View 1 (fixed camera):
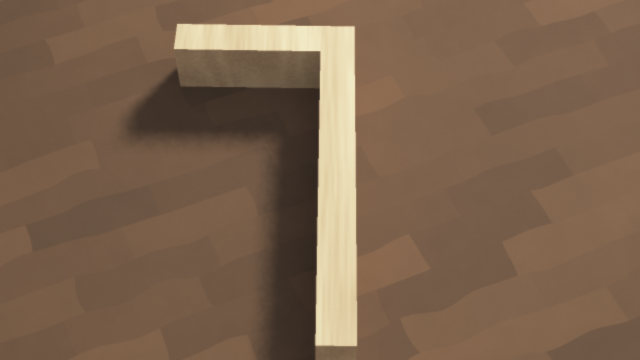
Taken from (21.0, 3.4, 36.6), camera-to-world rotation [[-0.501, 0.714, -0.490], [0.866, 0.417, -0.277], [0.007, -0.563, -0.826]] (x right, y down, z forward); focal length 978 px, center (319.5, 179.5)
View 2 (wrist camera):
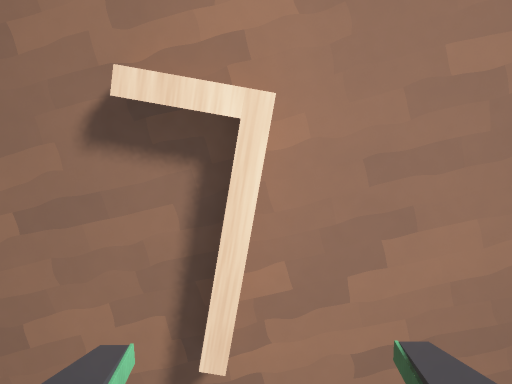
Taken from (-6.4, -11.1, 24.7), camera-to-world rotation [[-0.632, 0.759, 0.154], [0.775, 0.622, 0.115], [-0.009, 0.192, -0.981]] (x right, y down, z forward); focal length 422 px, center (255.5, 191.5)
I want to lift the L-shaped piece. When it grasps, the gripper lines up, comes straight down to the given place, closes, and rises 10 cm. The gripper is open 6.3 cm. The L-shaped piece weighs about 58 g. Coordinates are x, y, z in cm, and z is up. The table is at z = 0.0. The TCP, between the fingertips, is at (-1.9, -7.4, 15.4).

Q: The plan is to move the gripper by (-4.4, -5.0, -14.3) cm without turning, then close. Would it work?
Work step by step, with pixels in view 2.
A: Open fingertips: (182, 95) and (298, 93)
Their height above the table: 1.1 cm
Way in: a finger hits the L-shaped piece at (176, 89).
Answer: No

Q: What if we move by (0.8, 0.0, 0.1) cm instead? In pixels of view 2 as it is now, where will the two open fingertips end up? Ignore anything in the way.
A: (114, 377) and (373, 375)
